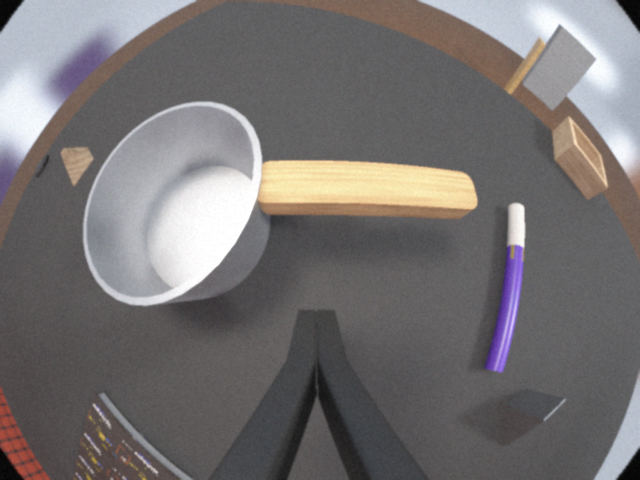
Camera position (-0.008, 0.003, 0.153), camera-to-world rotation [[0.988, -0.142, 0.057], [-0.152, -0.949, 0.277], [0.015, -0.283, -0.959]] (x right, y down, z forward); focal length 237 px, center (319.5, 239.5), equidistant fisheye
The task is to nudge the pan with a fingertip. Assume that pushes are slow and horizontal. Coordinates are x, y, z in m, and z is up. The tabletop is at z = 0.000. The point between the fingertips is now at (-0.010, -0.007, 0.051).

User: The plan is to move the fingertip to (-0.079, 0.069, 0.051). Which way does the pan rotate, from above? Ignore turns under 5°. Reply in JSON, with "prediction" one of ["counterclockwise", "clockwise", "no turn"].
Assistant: {"prediction": "no turn"}

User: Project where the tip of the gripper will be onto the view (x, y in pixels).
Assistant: (173, 196)
